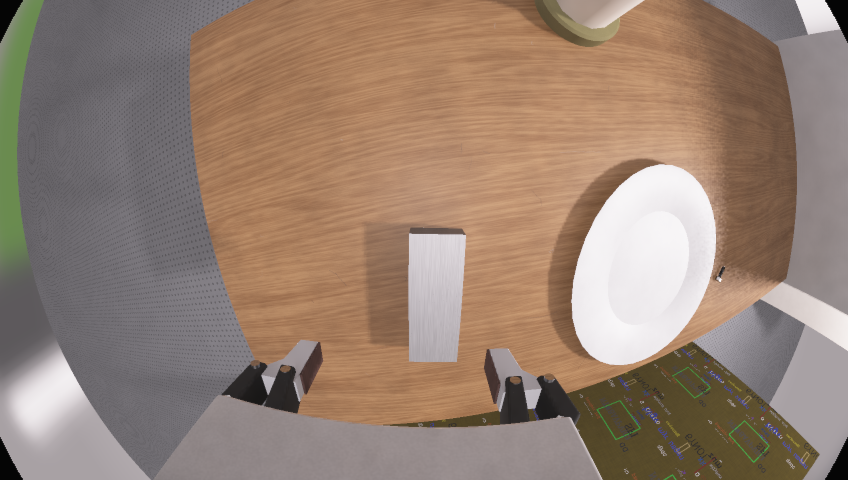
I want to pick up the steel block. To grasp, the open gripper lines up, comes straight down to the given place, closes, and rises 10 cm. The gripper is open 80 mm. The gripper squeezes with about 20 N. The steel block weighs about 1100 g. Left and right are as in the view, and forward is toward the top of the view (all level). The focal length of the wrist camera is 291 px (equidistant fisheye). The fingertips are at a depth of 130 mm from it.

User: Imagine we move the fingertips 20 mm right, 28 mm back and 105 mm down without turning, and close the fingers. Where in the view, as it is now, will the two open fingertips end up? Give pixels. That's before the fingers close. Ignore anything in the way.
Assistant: (388, 309) and (483, 310)

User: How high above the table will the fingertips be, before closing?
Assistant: 28 mm

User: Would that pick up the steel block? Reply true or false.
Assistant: false

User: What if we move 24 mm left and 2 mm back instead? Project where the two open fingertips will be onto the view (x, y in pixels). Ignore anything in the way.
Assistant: (281, 349) and (436, 363)

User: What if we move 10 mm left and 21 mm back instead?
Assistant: (311, 380) and (461, 390)
